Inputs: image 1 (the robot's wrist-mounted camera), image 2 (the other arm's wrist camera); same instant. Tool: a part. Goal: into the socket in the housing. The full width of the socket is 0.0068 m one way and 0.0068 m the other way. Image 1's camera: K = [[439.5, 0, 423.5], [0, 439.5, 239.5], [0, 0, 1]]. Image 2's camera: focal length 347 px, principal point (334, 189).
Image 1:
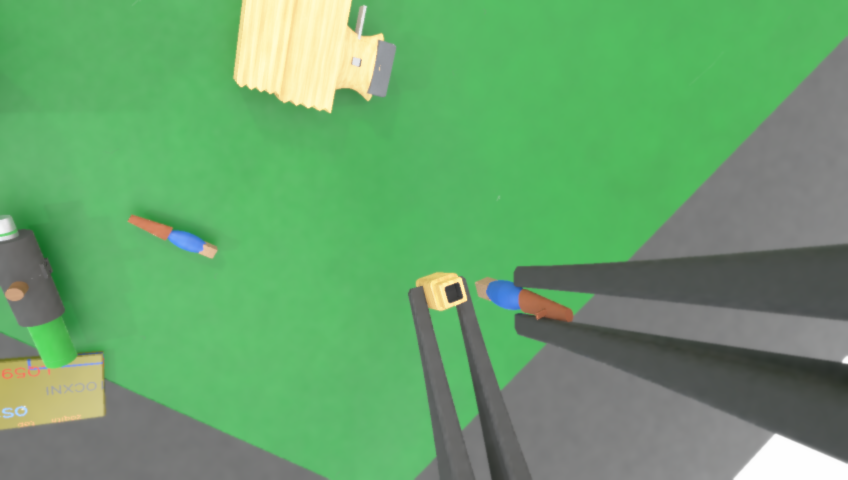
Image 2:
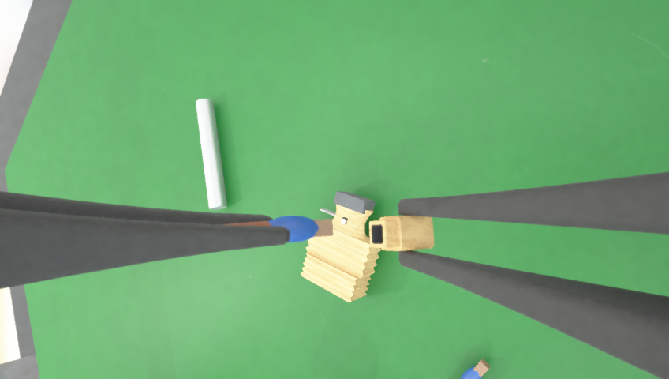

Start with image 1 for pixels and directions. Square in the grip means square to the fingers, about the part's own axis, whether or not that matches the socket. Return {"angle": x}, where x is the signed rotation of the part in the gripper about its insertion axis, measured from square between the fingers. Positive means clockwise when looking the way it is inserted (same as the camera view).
{"angle": -19.1}
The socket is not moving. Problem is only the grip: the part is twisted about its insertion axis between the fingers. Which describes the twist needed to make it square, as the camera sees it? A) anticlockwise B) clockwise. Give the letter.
B
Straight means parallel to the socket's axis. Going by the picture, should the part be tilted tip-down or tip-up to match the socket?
tip-down
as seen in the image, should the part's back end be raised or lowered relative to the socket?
it should be raised.
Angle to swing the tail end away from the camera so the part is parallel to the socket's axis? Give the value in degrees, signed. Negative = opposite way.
-3.8
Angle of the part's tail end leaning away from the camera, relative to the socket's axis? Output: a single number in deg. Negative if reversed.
3.8
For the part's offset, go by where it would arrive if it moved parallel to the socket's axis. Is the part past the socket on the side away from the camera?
Yes
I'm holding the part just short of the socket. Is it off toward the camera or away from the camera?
It's off away from the camera.
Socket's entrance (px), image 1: (453, 292)
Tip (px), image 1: (482, 286)
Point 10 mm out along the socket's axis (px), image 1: (465, 294)
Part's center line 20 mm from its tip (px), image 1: (515, 297)
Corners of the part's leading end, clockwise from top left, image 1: (474, 282), (487, 276), (491, 291), (478, 296)
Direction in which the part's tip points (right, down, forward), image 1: [-0.42, -0.08, 0.90]
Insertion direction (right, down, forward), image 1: [-0.38, 0.05, 0.92]
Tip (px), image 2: (328, 227)
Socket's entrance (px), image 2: (377, 234)
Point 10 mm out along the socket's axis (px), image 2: (355, 235)
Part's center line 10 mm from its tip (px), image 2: (305, 228)
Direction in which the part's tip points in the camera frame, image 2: [0.79, 0.05, 0.62]
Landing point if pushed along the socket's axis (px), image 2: (372, 226)
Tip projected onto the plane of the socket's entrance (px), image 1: (458, 284)
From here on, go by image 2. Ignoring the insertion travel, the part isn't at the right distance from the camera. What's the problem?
It's too far from the camera.
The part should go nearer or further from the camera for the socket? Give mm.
Nearer, 2.7 mm.
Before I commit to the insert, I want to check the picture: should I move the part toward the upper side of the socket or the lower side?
Move it toward the lower side in the picture.
